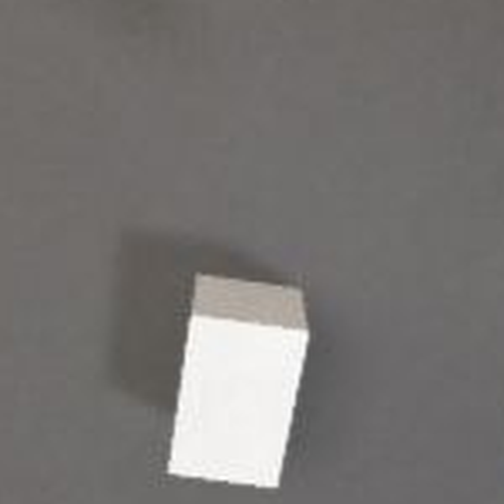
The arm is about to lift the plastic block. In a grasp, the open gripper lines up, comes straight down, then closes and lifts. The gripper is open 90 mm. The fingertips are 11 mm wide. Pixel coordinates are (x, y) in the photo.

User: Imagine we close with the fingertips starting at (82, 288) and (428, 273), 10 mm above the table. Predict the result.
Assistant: It slips out as the fingers close.
